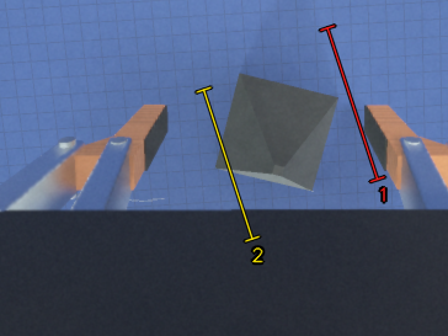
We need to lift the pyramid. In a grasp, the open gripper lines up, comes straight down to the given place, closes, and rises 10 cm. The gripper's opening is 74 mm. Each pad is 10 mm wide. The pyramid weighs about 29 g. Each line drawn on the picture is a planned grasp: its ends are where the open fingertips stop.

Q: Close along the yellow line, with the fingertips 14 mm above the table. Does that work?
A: No
